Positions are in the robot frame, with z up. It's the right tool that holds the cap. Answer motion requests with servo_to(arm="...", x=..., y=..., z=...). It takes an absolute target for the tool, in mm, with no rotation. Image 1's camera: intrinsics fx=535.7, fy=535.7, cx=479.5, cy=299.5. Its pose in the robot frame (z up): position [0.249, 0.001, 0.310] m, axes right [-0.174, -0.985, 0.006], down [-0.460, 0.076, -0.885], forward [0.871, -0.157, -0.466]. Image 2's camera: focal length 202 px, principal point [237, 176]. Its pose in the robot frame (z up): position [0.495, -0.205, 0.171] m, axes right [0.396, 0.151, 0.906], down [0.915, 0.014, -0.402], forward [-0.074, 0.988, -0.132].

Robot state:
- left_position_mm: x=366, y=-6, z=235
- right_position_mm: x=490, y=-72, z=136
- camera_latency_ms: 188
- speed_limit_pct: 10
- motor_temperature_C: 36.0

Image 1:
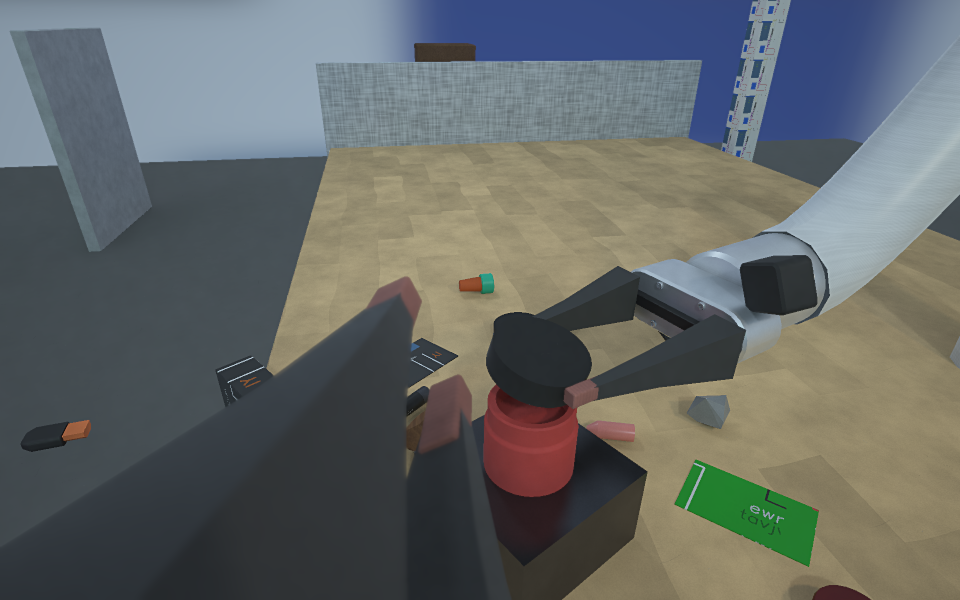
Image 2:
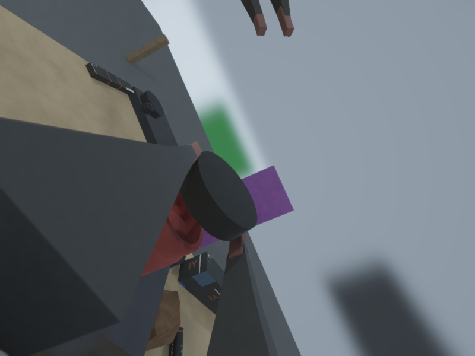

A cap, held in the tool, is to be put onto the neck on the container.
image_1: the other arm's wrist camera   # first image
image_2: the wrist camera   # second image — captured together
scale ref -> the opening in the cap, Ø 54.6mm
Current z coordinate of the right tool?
136
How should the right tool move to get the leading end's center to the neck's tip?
servo_to(arm="right", x=490, y=-72, z=115)
